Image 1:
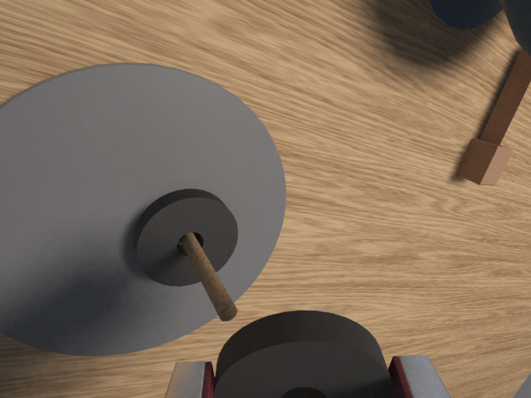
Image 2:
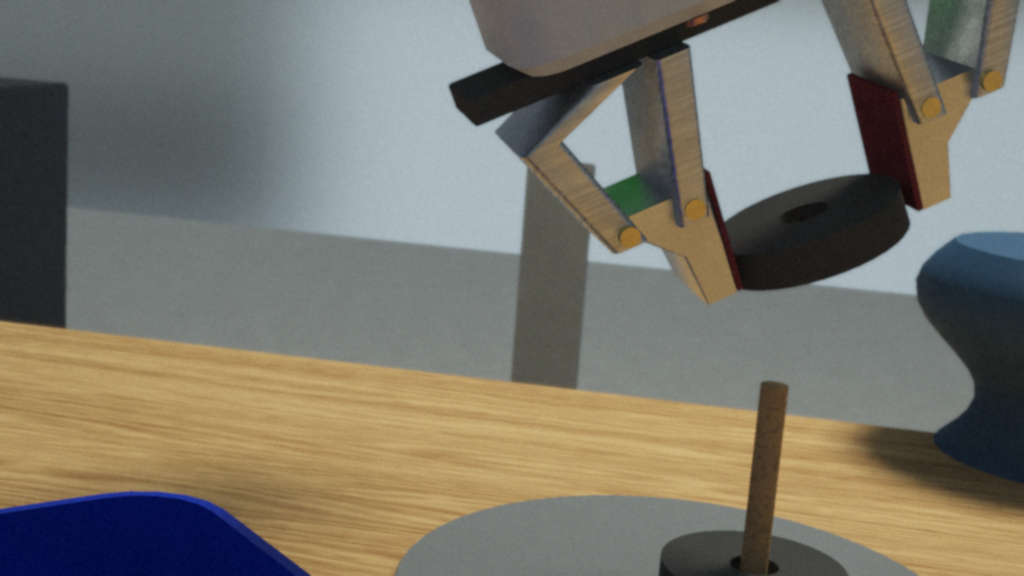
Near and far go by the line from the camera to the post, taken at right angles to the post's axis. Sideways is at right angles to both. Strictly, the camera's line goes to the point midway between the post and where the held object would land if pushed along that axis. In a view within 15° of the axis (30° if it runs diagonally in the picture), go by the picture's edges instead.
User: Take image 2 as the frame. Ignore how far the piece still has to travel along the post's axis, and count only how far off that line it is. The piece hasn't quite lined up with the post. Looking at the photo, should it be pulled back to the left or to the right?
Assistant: It should be pulled back to the left.

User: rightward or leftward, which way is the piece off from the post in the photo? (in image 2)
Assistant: rightward

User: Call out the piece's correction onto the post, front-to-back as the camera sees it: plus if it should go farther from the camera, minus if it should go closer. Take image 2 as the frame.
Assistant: -7.8 mm

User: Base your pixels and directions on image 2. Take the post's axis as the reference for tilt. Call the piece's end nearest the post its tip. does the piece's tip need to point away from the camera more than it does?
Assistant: no

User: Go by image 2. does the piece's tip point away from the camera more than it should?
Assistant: yes

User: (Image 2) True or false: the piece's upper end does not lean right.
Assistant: true

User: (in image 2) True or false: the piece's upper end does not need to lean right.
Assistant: false

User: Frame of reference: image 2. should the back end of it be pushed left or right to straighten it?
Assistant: right
